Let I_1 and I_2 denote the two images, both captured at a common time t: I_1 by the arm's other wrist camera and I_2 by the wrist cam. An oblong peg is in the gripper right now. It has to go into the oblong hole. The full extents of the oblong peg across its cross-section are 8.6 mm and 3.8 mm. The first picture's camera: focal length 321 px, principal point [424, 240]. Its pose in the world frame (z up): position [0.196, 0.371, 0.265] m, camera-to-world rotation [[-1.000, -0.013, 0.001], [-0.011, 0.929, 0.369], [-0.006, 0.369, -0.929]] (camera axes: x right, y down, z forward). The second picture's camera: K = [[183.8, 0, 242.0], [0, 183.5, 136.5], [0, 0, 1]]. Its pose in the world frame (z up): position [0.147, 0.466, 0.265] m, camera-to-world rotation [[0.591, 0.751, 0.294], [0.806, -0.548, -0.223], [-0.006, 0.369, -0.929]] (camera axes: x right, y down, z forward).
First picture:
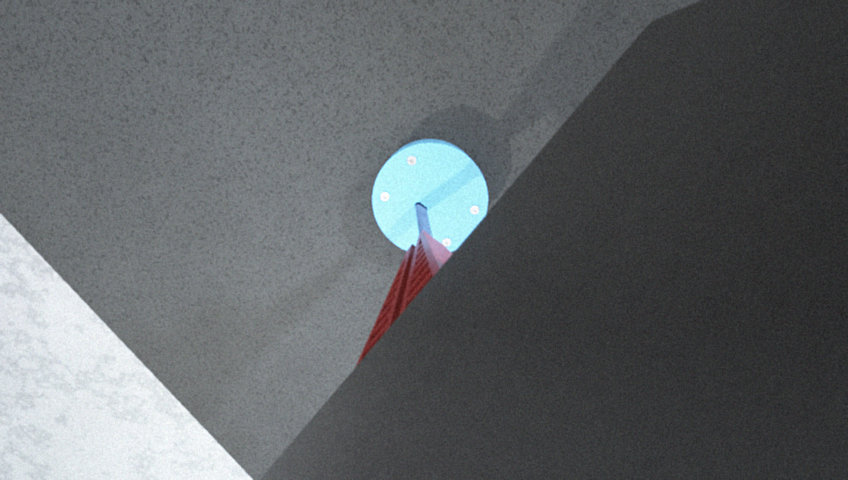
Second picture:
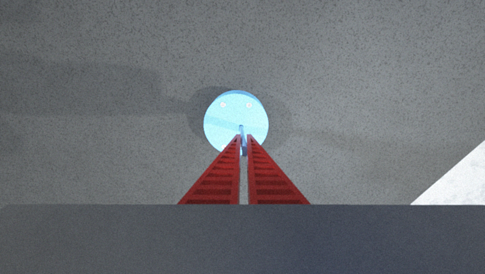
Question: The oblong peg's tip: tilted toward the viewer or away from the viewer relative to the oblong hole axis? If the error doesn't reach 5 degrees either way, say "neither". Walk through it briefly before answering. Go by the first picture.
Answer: If it were straight, the oblong peg would be seen about 16° from end-on
It's seen about 23° from end-on
Its back end leans 23 - 16 = 7° away from the viewer, so its tip points toward the viewer
Final answer: toward
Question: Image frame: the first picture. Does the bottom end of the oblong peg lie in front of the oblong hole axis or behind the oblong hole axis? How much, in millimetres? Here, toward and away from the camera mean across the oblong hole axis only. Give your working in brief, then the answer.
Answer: The first picture: tip at [421, 209], oblong hole at [421, 207]
The second picture: tip at [241, 129], oblong hole at [241, 128]
Let g be the gap along the axis, d the offset away from the first picture's camera, and s the offset to the right in the first picture
s ≈ -0.1 mm
In the first picture it looks 0.8 mm out along the axis: 0.28 g + 0.96 d = 0.8
In the second picture it looks 0.9 mm out along the axis: 0.33 g - 0.56 d - 0.76 s = 0.9
Solving: g = 2.6 mm, d = 0.1 mm
Final answer: 0.1 mm behind
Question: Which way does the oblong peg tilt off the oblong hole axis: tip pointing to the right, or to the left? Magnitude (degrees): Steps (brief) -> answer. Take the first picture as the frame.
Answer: Tip at [421, 209]
20 mm back along its center line: [423, 223]
If it were straight, that would be at [420, 219]
The difference has a component of 3.2 px to the right
At about 1.81 px/mm, that's 3.2 / 1.81 = 1.8 mm
Its back end leans asin(1.8 / 20) = 5° that way, so its tip points to the left
Final answer: 5 degrees left
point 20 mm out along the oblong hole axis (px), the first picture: [420, 217]
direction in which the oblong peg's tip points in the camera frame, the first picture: [-0.08, -0.47, 0.88]
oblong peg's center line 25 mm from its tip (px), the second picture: [242, 134]
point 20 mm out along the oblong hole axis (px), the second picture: [240, 135]
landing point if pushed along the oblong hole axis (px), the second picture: [241, 128]
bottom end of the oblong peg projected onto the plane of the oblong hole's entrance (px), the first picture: [421, 208]
